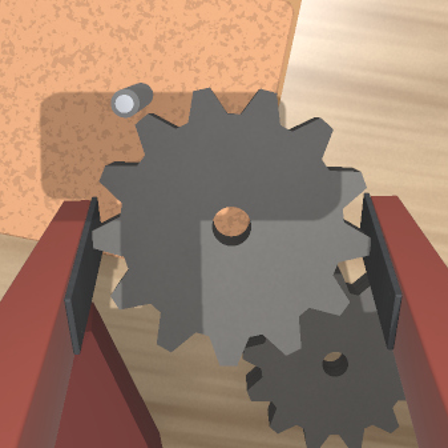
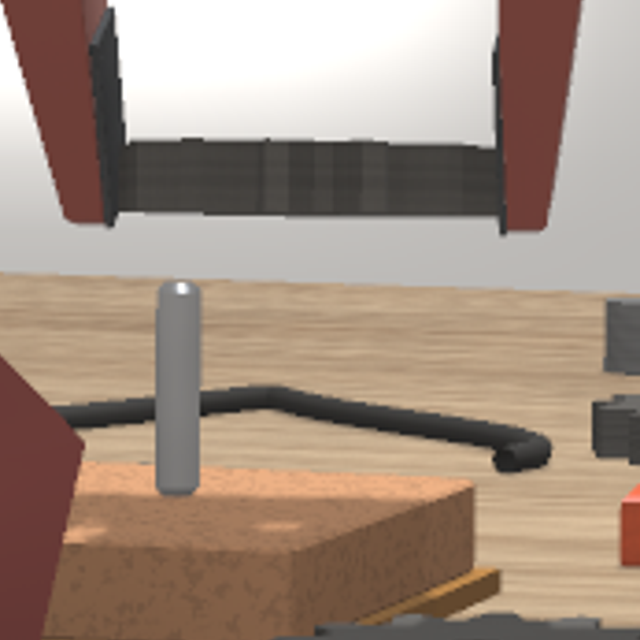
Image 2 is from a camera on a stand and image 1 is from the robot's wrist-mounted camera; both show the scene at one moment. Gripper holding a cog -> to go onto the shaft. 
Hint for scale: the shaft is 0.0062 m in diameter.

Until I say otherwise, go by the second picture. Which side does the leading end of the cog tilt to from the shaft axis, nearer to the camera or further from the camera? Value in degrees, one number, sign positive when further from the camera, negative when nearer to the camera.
-5
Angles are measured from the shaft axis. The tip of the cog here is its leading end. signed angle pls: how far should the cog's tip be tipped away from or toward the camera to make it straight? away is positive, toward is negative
+5°
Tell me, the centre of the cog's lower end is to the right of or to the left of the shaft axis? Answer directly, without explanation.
Right
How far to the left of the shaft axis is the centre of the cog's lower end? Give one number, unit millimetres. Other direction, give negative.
-18.4
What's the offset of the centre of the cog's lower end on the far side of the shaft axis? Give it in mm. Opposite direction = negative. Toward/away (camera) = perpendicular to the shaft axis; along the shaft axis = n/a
-25.7
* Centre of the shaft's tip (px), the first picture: (124, 103)
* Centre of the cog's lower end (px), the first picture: (231, 218)
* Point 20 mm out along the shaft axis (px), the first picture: (108, 112)
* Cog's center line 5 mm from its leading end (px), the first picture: (231, 222)
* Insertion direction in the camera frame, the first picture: [0.00, -0.10, 1.00]
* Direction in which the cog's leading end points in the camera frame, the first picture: [0.01, -0.01, 1.00]
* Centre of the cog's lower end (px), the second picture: (314, 214)
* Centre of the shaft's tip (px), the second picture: (179, 281)
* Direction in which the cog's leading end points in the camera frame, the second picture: [-0.01, 1.00, -0.03]
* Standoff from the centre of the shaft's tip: 11.4 mm
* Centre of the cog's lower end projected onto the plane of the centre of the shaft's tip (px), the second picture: (314, 298)
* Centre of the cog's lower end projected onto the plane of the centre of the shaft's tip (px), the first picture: (231, 205)
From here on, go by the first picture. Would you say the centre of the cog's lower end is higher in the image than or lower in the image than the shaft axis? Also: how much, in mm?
Lower, 21.9 mm
